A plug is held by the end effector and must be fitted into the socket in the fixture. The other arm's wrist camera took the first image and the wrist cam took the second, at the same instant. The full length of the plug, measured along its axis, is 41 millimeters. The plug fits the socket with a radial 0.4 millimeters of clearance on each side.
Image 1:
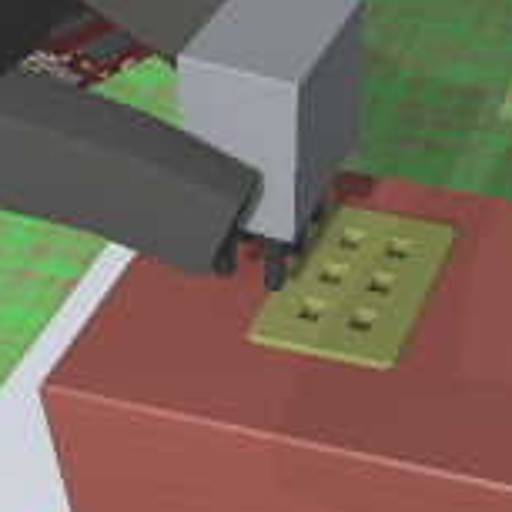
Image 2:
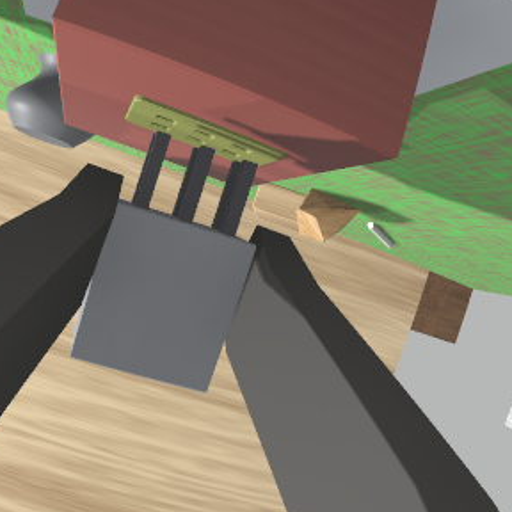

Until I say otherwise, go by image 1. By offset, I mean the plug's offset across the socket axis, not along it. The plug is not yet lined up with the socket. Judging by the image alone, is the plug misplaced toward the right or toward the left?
Toward the left

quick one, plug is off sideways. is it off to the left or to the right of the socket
to the left

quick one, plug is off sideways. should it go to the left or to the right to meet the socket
to the right

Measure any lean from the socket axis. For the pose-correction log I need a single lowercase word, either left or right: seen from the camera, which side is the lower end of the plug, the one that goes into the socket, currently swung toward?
left

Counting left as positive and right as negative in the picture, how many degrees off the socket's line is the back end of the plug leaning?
-6°

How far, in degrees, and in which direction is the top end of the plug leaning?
6° to the right

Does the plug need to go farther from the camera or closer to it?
Closer to the camera, by 5.5 mm.
